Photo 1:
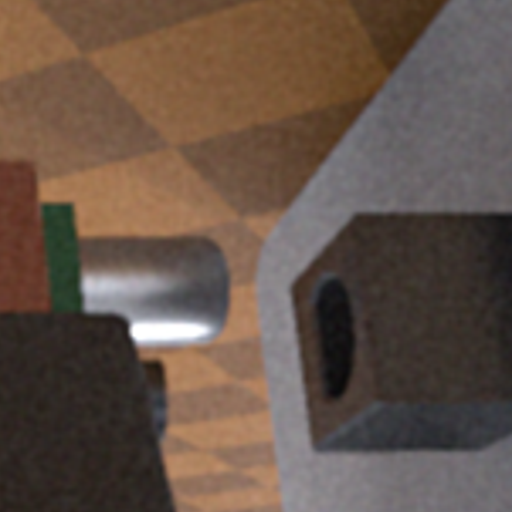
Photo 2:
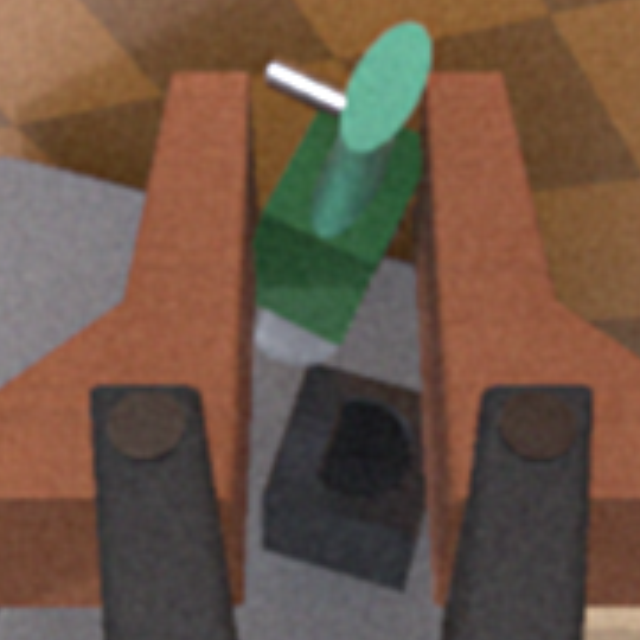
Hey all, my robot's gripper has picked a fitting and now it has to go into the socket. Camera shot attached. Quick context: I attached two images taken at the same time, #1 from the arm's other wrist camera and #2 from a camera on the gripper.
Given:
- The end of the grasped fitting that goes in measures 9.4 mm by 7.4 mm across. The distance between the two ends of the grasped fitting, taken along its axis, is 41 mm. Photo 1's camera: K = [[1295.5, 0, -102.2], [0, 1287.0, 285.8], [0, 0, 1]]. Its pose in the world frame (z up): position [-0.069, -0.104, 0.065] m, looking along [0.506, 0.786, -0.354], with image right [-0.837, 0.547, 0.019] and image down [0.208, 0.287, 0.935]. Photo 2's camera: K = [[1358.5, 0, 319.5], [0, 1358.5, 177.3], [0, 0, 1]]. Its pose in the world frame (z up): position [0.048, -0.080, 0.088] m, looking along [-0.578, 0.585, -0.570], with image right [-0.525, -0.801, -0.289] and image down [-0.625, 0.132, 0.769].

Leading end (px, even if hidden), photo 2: x=296, y=320
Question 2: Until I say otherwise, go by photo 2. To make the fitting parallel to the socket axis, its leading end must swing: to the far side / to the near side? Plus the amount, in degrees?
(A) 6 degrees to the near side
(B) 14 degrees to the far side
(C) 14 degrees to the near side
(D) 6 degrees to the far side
A
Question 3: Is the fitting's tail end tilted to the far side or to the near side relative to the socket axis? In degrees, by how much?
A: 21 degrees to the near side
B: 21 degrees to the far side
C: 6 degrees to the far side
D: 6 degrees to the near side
D
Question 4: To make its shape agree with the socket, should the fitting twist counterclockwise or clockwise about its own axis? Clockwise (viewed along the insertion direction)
Counterclockwise
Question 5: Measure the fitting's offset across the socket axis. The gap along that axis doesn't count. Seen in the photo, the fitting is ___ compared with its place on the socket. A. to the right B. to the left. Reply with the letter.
B
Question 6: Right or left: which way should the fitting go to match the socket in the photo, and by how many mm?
Right, 7 mm
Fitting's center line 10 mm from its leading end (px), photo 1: x=97, y=291
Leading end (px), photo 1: x=206, y=289
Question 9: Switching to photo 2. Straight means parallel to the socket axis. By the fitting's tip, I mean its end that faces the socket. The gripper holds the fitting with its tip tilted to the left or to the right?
The tip is tilted to the left.
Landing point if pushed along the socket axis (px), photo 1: x=282, y=289
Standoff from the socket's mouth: 7 mm
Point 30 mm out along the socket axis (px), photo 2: x=382, y=278
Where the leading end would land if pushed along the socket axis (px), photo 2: x=295, y=354
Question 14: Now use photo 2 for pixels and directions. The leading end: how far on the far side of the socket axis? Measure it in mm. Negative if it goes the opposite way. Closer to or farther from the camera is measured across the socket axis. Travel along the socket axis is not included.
9
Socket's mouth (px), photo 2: x=360, y=445
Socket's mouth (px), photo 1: x=329, y=337
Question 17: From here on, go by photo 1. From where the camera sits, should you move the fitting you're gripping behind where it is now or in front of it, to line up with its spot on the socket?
In front
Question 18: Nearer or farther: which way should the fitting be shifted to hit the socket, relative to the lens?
Nearer
